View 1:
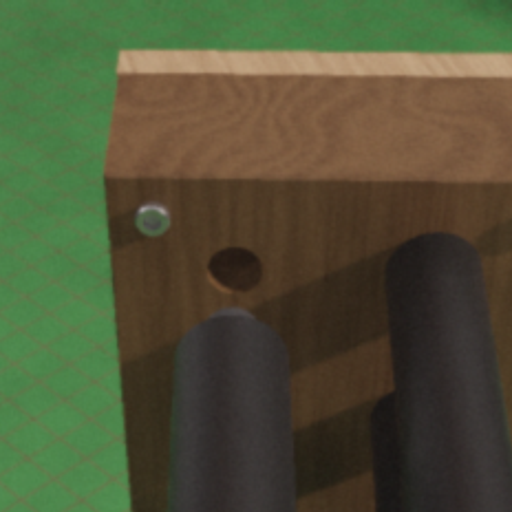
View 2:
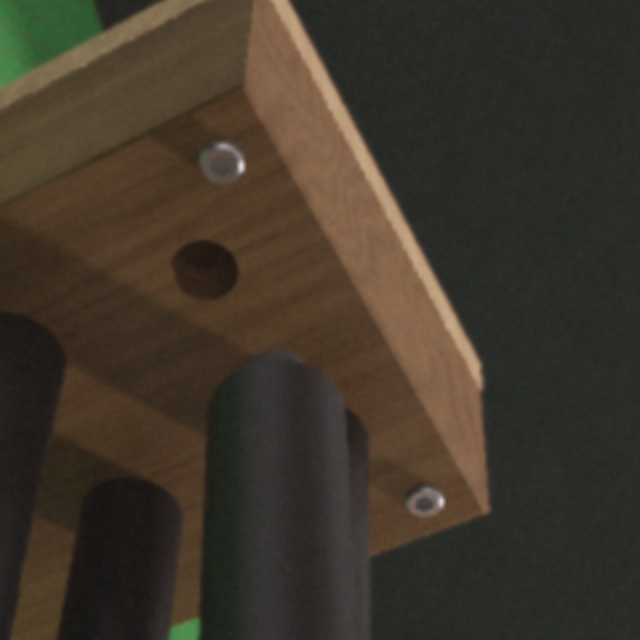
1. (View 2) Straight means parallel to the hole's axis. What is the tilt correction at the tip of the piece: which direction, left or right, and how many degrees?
Right, 2.5°
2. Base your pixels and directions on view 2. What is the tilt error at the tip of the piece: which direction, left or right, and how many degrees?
Left, 2.5°
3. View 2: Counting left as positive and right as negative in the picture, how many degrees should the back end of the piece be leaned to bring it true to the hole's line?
2.5°
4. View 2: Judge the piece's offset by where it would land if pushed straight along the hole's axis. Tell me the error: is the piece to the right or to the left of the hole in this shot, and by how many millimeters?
To the right, 7.6 millimeters
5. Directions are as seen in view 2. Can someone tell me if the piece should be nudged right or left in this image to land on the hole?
It should be nudged left.
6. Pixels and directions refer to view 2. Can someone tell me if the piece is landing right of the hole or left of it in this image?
It's landing right of it.
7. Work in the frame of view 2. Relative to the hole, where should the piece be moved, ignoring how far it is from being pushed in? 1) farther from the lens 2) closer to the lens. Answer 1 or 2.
1
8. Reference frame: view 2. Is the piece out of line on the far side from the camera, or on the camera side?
On the camera side, 4.9 mm.
